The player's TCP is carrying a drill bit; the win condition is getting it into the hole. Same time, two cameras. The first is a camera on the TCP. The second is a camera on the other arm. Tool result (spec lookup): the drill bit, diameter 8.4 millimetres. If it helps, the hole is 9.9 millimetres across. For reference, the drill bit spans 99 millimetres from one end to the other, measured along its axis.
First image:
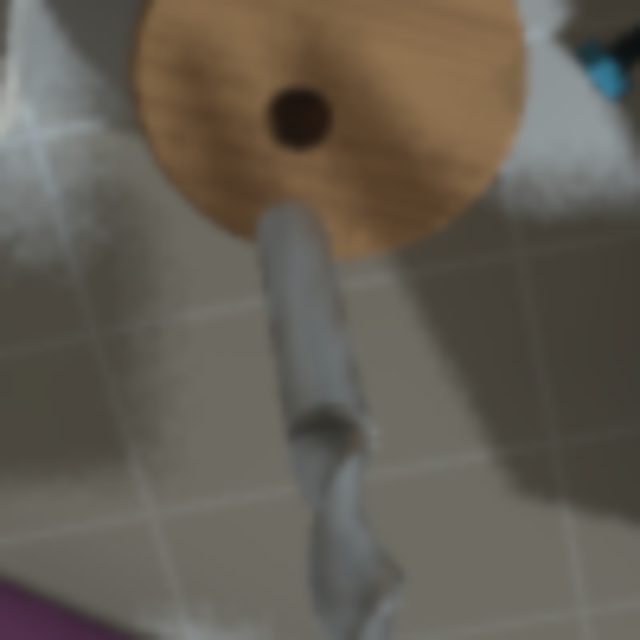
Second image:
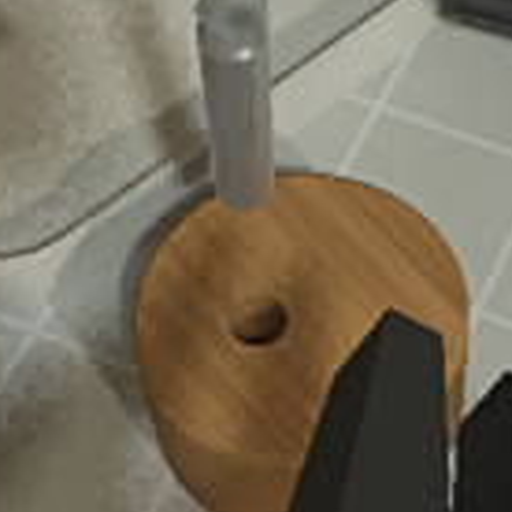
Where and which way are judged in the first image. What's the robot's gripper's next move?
Tilt the drill bit's rear end 8.6° left and 4.3° to the near side, pivoting on its leading end. Move the drill bit 1.3 mm left. Then push it straight in.
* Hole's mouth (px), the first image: (298, 118)
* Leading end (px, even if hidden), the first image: (291, 230)
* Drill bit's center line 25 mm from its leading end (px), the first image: (311, 339)
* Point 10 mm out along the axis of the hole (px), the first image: (294, 142)
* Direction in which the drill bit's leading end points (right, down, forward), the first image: [-0.14, -0.61, 0.78]
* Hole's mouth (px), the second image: (258, 320)
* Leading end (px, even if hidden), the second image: (244, 186)
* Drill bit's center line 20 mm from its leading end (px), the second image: (239, 122)
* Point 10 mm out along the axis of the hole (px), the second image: (254, 289)
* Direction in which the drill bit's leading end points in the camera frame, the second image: [-0.09, 0.41, 0.91]
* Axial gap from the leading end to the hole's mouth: 40.9 mm
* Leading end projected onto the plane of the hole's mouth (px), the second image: (263, 325)
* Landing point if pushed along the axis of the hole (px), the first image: (307, 120)
